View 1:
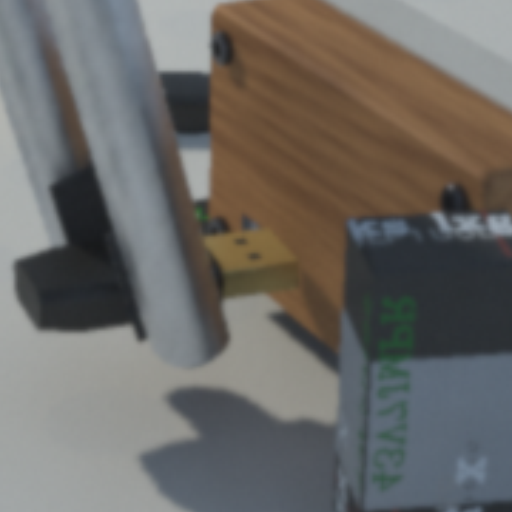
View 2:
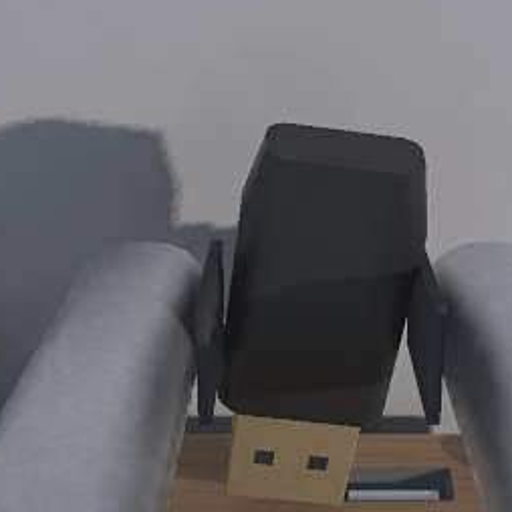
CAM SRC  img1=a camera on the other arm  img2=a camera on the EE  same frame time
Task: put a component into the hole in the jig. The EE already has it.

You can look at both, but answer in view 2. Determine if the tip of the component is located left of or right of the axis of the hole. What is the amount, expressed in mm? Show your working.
Tip at (283, 485), hole at (393, 483)
Gap along the axis ≈ 2.9 mm
Pushed straight in, it lands at (283, 505)
Its miss has a component of 109.4 px left
Scale that way ≈ 9.56 px/mm
Offset = 109.4 / 9.56 = 11.4 mm
Answer: Left, 11.4 mm
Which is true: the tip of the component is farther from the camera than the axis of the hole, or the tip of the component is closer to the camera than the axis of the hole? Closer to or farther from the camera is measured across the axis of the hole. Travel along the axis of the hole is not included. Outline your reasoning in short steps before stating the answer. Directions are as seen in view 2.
View 2: tip at (283, 485), hole at (393, 483)
View 1: tip at (283, 257), hole at (261, 243)
Let g be the gap along the axis, d the offset away from view 2's camera, and s the offset to the right in view 2
s ≈ -11.4 mm
In view 2 it looks -1.1 mm out along the axis: 0.71 g + 0.7 d + 0.05 s = -1.1
In view 1 it looks 2.7 mm across the axis (down is positive): 0.85 d - 0.52 s = 2.7
Solving: g = 3.0 mm, d = -3.8 mm
Answer: Closer
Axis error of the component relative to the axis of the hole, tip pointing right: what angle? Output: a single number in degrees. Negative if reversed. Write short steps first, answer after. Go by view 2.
Tip at (283, 485)
30 mm back along its center line: (329, 237)
If it were straight, that would be at (280, 233)
The difference has a component of 48.7 px right
At about 11.65 px/mm, that's 48.7 / 11.65 = 4.2 mm
Its back end leans asin(4.2 / 30) = 8° that way, so its tip points left
Answer: -8
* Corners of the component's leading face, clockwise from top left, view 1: (269, 227), (300, 260), (299, 289), (268, 255)
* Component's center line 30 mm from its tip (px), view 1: (85, 286)
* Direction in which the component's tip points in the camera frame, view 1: [0.93, -0.18, 0.32]
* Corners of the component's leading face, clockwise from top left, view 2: (225, 463), (340, 475), (342, 507), (223, 495)
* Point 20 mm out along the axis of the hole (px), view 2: (404, 332)
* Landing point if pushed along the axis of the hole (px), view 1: (301, 253)
